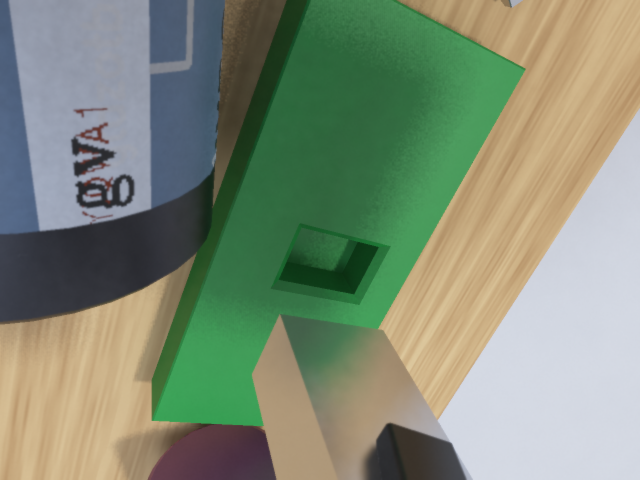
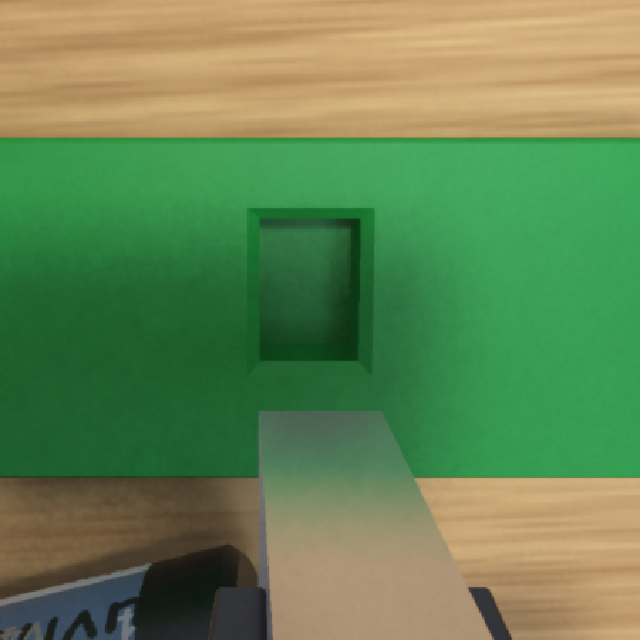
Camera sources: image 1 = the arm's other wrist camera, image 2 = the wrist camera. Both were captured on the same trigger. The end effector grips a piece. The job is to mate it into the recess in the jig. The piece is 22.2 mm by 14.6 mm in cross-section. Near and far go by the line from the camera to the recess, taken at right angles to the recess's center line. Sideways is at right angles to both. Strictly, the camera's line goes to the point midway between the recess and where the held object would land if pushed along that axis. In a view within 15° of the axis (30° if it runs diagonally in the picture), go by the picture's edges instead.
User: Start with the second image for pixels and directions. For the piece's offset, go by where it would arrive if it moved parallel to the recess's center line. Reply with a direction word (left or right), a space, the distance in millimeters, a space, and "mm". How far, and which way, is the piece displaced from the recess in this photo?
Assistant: left 6.6 mm

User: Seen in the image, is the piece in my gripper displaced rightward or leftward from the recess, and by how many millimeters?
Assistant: Leftward, 6.6 mm

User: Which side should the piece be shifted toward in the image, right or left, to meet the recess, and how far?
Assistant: Right, 6.6 mm

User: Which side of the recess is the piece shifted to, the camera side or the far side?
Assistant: The far side, 16.0 mm.

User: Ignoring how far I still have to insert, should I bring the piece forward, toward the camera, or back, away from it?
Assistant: I should bring it forward.

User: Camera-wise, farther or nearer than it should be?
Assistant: Farther
